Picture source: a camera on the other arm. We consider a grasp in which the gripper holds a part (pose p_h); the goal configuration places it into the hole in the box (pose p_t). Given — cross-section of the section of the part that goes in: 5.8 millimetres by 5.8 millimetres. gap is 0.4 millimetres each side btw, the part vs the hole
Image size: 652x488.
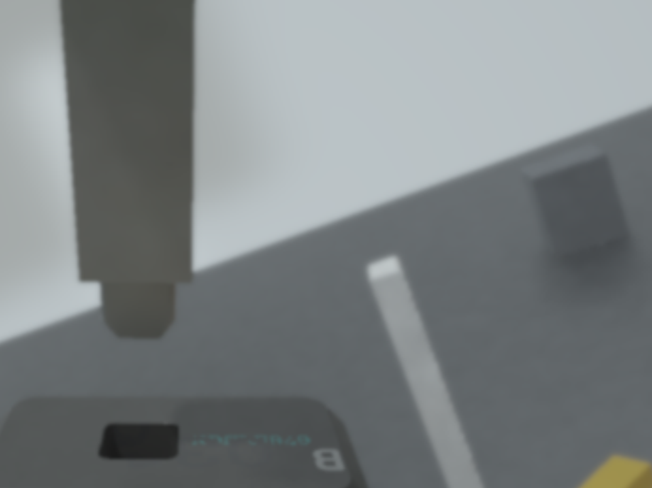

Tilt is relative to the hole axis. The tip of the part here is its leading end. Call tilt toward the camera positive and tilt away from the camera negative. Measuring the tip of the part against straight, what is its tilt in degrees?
-13°
